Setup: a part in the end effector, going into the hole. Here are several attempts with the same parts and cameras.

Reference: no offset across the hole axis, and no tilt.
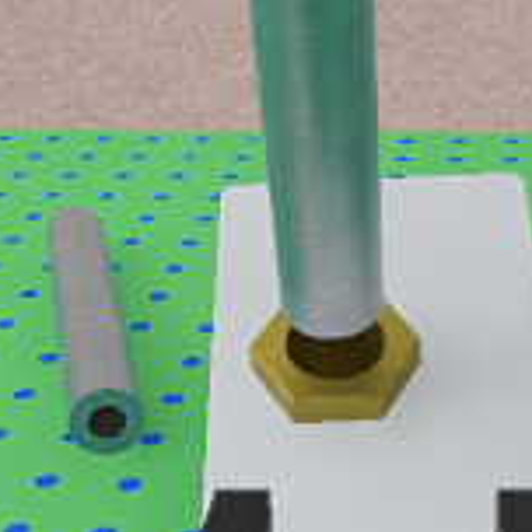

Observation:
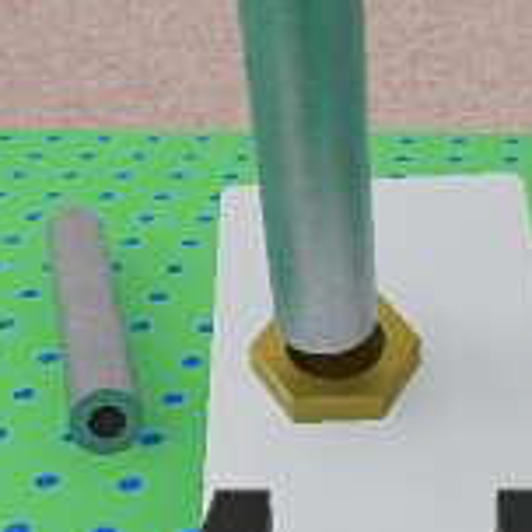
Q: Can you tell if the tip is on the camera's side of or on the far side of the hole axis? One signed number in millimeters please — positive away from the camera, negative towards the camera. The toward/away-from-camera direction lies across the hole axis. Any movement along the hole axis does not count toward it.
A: -1.3
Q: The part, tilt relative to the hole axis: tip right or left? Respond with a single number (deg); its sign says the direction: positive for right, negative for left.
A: 0
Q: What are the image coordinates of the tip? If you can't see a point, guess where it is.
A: x=325, y=316

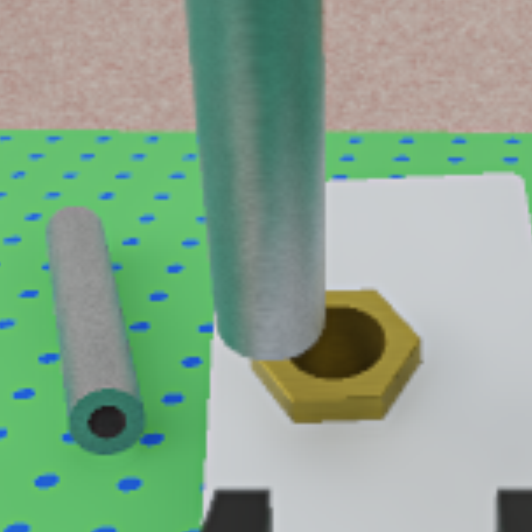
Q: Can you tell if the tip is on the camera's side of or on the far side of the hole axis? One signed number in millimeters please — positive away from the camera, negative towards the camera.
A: -10.3
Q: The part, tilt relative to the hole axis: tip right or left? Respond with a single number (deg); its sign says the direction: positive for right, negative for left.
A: -3
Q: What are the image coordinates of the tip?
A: x=270, y=318

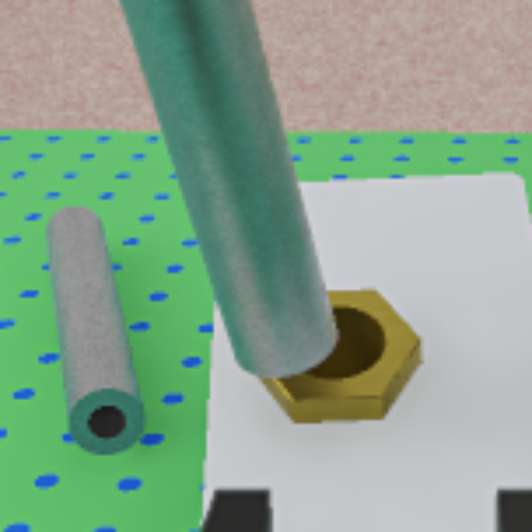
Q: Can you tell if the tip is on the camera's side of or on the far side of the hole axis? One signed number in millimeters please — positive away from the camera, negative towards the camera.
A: -8.1
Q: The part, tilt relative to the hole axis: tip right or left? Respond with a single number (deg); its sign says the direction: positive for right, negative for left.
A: 8
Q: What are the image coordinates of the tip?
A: x=285, y=343

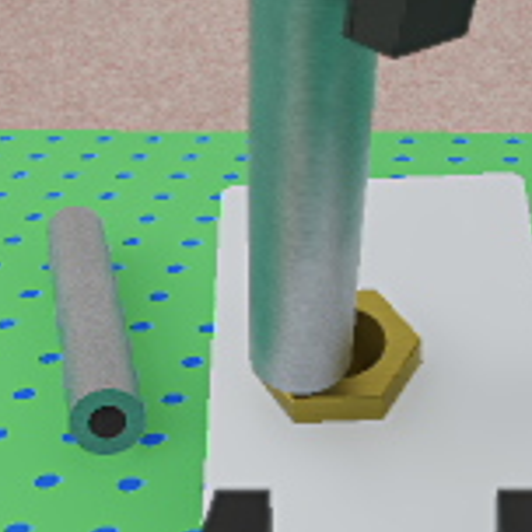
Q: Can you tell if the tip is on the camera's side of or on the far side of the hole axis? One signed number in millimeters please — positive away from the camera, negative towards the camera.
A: -5.4
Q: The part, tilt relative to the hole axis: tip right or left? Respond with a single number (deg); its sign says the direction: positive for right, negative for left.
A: -5
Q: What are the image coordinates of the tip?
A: x=300, y=352

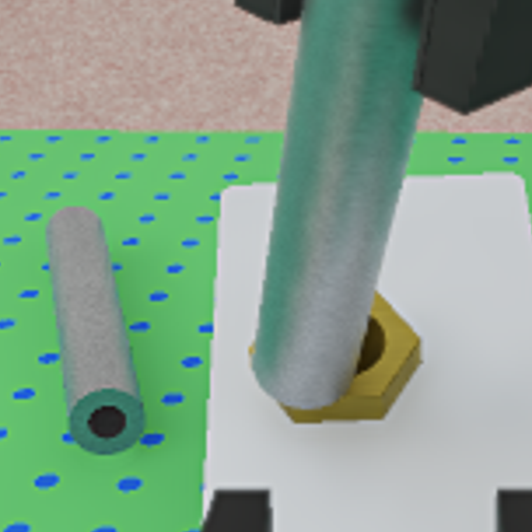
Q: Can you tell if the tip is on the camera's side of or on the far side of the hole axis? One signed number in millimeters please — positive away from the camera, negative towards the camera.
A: -7.3
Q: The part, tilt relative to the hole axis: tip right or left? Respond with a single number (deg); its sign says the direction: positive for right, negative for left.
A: -10
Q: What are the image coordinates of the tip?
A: x=303, y=365

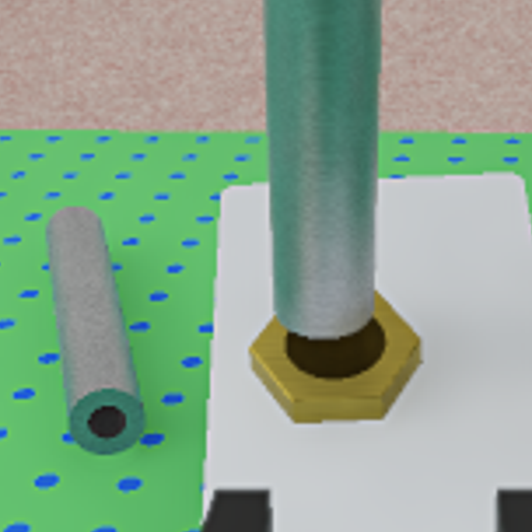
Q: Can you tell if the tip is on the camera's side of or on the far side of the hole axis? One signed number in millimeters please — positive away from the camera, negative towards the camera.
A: 4.1
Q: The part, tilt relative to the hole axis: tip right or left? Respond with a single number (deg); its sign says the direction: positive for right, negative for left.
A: -3
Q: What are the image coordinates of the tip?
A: x=323, y=305

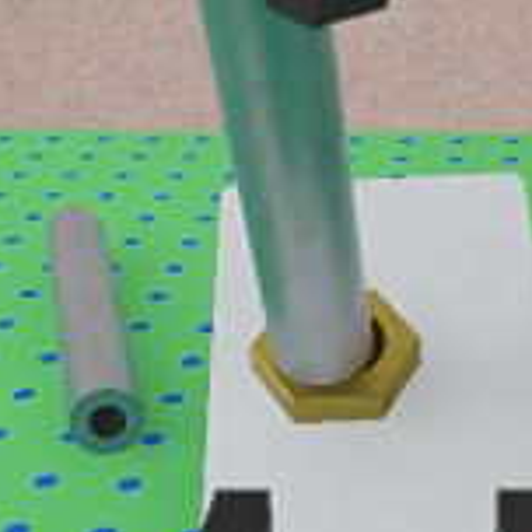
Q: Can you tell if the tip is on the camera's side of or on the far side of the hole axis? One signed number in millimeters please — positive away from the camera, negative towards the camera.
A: -2.2
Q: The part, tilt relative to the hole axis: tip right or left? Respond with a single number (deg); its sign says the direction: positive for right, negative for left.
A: 3
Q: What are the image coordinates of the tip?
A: x=322, y=346
